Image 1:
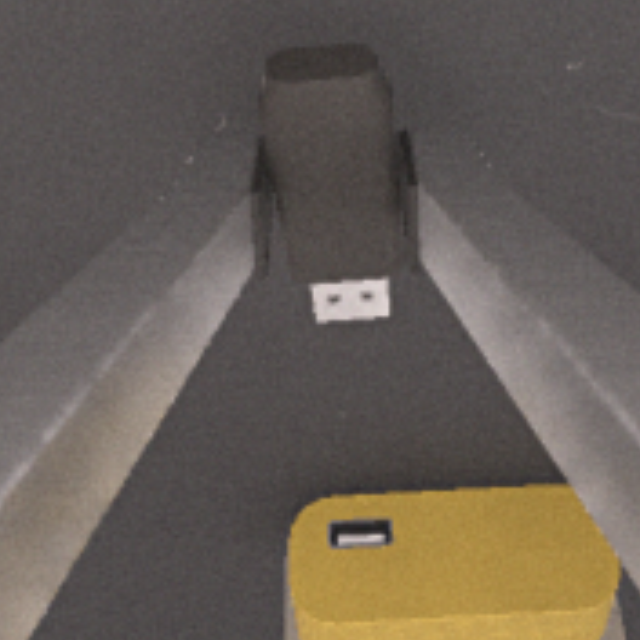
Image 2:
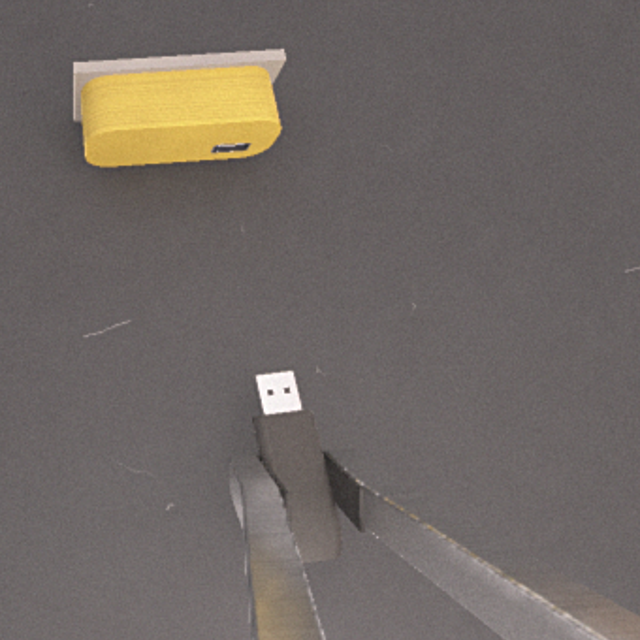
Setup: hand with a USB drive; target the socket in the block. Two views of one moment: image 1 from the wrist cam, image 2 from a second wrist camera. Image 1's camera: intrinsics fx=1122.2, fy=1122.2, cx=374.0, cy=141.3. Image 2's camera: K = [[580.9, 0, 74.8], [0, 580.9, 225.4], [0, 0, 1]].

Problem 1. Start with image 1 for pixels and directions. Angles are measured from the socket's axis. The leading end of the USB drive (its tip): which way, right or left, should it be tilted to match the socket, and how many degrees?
Left, 2.5°

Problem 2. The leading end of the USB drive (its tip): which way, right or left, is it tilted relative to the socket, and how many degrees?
Right, 2.5°
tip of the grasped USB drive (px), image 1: x=353, y=308
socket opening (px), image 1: x=360, y=533
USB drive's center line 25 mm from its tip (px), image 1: x=339, y=204
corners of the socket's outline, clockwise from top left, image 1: x=331, y=523, x=389, y=520, x=390, y=543, x=331, y=546
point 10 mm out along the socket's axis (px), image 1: x=359, y=510
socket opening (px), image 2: x=230, y=147
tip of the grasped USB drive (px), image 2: x=272, y=373
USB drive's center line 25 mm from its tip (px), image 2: x=291, y=457
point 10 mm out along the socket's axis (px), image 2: x=235, y=172
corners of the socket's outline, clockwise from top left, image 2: x=215, y=145, x=249, y=143, x=245, y=150, x=212, y=152
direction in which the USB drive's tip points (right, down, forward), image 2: [-0.12, -0.93, 0.34]
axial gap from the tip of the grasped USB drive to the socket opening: 82.7 mm
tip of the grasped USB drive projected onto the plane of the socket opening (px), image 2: x=229, y=143
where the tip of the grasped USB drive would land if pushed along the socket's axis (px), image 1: x=367, y=547

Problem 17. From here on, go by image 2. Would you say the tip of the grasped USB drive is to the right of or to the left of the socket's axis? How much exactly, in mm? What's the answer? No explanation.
0.3 mm left
